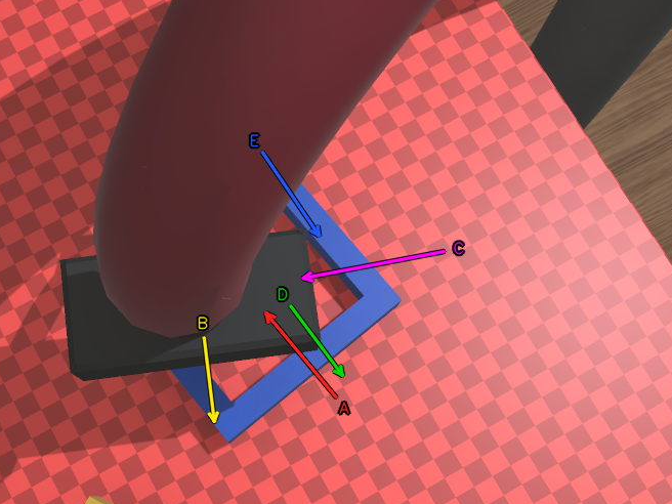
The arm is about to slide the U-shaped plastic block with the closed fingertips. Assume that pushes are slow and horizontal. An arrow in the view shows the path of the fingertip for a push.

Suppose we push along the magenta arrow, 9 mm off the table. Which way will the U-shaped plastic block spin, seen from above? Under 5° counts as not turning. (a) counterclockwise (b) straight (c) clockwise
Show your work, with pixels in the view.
The push goes from (444, 251) to (303, 278).
In the view, it goes mostly left.
The center of mass is at (277, 326).
The push's line passes above the center of mass.
Pushing left, above the center of mass, turns it counterclockwise.
Answer: a
